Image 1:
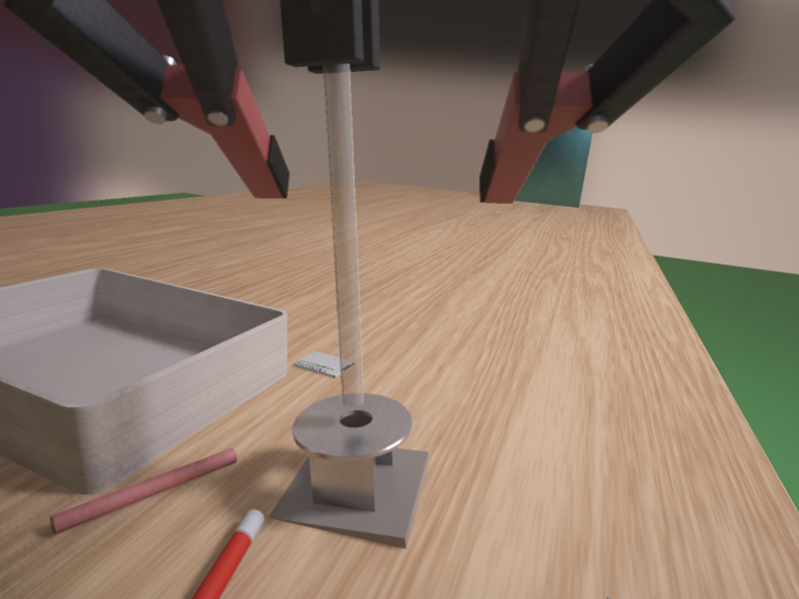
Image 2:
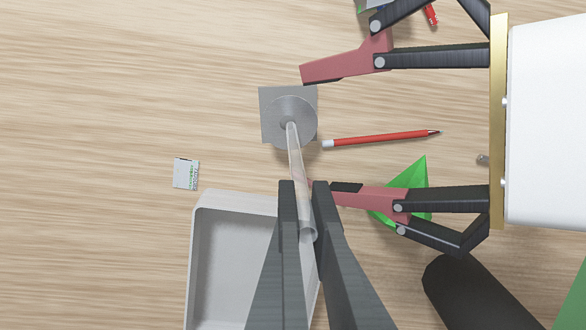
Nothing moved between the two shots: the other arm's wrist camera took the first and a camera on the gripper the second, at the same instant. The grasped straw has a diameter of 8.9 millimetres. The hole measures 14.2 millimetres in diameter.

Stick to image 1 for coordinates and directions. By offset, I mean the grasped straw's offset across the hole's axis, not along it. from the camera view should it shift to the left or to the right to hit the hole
to the right
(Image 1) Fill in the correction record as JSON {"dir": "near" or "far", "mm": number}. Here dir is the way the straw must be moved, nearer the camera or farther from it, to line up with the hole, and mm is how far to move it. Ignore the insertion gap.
{"dir": "far", "mm": 2.2}
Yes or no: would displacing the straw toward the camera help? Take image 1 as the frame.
No
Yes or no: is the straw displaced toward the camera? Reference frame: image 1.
Yes
